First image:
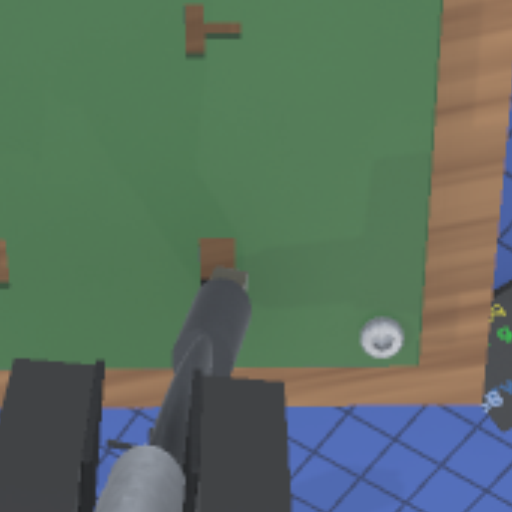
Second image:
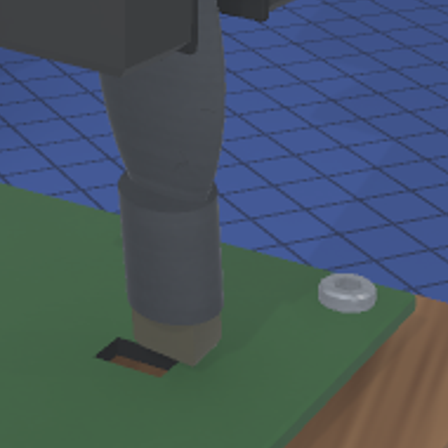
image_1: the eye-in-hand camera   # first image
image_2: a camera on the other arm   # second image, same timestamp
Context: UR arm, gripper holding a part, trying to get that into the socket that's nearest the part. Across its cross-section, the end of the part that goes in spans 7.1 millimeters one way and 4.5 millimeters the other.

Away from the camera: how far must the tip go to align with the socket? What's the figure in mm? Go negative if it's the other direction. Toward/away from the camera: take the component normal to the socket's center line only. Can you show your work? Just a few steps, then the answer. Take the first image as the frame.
The first image: tip at (230, 288), socket at (217, 261)
The second image: tip at (178, 344), socket at (138, 357)
Let g be the gap along the axis, d the offset away from the first image's camera, and s the offset to the right in the first image
s ≈ 1.8 mm
In the first image it looks 3.6 mm out along the axis: 0.49 g + 0.87 d - 0.01 s = 3.6
In the second image it looks 1.3 mm out along the axis: 0.88 g - 0.24 d + 0.42 s = 1.3
Solving: g = 1.5 mm, d = 3.3 mm
Final answer: -3.3

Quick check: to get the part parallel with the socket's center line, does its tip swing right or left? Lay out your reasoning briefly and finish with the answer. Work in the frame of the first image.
Tip at (230, 288)
30 mm back along its center line: (180, 416)
If it were straight, that would be at (230, 419)
The difference has a component of 50.4 px left
At about 8.51 px/mm, that's 50.4 / 8.51 = 5.9 mm
Its back end leans asin(5.9 / 30) = 11° that way, so its tip points right
Final answer: left

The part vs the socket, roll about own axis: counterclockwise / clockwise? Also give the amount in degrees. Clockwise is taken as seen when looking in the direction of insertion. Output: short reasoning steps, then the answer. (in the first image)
Across its tip, its midline runs from (216, 285) to (244, 291)
Matched to the socket, that would run from (216, 287) to (244, 290)
So it's rolled about 7° clockwise
Final answer: 7 deg clockwise

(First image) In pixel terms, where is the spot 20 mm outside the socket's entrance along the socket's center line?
(216, 341)

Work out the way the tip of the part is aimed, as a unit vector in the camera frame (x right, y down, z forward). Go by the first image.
[0.24, -0.51, 0.82]

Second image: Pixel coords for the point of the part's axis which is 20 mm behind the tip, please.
(166, 169)

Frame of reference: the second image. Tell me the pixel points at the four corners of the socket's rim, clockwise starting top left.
(93, 356), (117, 337), (184, 357), (160, 377)

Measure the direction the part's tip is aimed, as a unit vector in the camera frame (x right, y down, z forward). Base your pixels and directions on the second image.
[0.09, 0.88, 0.47]

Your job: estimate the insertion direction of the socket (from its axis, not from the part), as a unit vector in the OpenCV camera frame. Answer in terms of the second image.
[-0.02, 0.95, 0.32]

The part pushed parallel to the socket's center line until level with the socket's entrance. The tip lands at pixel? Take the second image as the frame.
(177, 359)

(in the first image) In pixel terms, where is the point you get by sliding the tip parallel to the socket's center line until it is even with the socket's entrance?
(230, 282)

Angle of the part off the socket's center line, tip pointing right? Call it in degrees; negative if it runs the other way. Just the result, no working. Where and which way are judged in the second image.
5

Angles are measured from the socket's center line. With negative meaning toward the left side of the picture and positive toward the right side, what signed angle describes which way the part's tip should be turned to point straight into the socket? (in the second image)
-5°
